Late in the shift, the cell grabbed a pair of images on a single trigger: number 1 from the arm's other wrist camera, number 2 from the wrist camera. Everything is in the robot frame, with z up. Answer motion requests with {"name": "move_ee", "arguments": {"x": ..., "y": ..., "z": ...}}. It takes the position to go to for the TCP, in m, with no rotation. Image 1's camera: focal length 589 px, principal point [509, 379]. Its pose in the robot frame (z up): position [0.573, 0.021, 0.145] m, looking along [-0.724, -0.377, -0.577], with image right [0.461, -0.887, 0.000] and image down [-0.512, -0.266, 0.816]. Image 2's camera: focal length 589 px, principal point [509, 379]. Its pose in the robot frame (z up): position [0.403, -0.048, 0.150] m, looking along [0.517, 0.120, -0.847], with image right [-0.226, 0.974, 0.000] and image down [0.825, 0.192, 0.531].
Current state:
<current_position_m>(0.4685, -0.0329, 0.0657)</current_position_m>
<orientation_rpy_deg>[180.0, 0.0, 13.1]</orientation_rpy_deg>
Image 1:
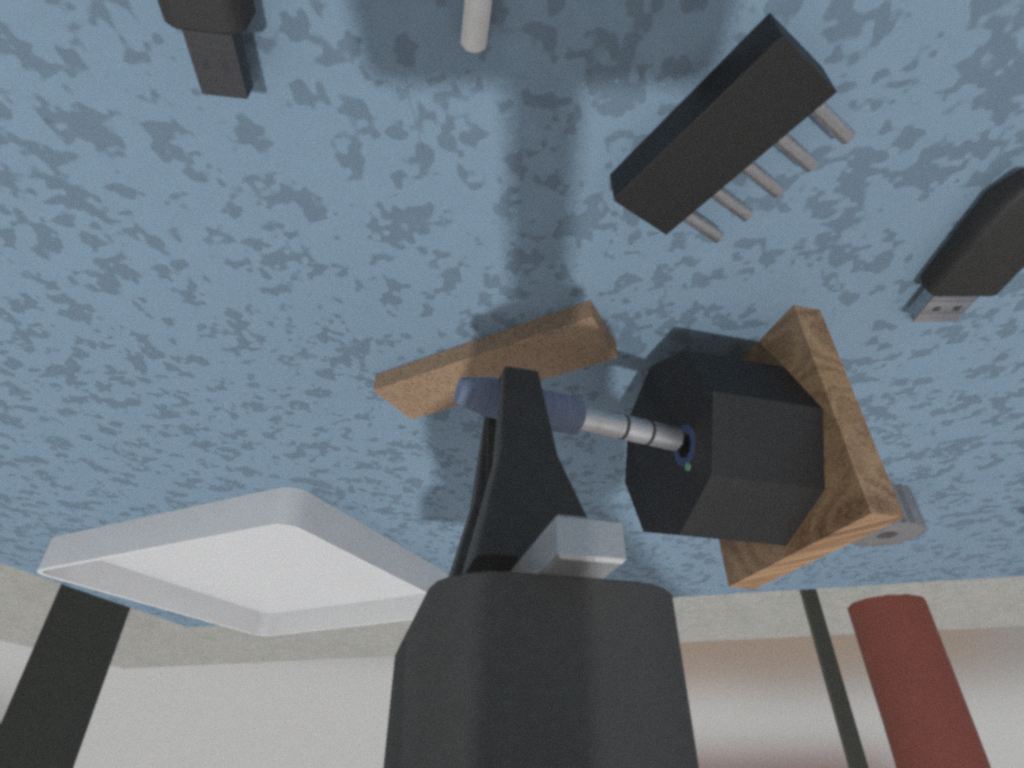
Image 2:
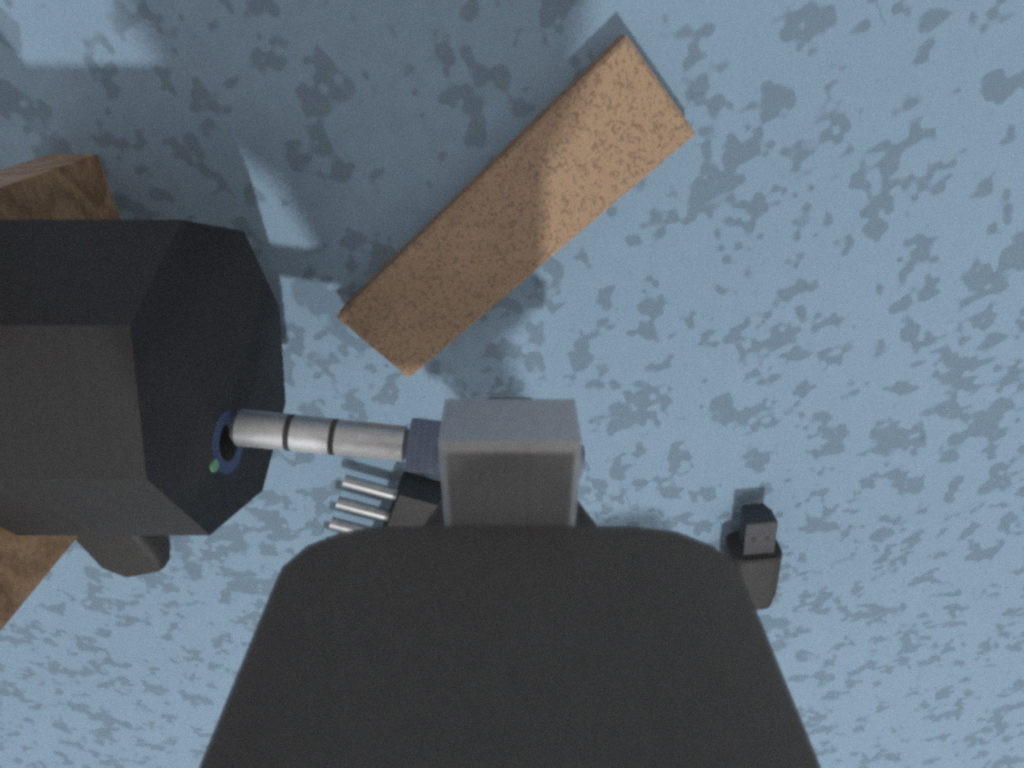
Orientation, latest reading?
[180.0, 0.0, 13.1]
